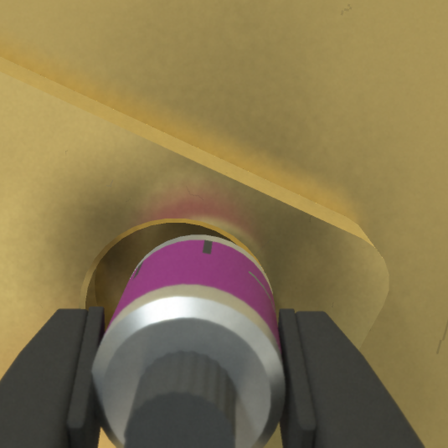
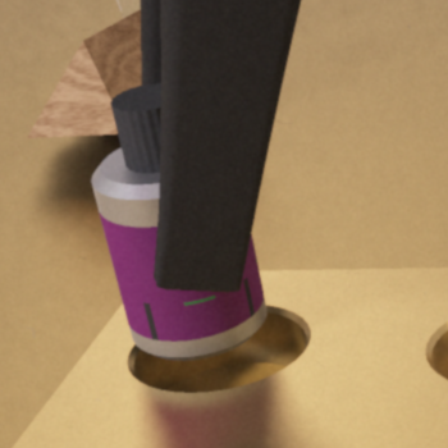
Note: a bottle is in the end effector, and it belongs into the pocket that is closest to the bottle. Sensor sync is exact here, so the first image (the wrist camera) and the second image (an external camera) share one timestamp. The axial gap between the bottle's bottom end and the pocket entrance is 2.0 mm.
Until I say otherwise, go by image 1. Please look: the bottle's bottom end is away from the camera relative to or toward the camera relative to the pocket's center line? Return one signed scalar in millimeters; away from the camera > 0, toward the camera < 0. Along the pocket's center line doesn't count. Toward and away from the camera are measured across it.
-2.9
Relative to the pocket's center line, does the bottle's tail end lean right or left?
left
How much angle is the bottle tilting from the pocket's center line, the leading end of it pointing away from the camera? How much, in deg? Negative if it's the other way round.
1
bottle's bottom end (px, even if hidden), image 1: (199, 303)
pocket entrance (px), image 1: (176, 312)
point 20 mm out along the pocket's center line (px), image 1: (171, 359)
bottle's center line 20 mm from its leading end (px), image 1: (193, 347)
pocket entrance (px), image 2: (219, 346)
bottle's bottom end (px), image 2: (201, 330)
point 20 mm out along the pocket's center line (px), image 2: (201, 253)
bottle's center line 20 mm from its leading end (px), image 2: (180, 240)
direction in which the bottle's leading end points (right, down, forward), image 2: [0.08, 0.85, 0.52]
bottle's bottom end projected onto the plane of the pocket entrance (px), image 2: (203, 339)
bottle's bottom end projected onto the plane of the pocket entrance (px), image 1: (199, 299)
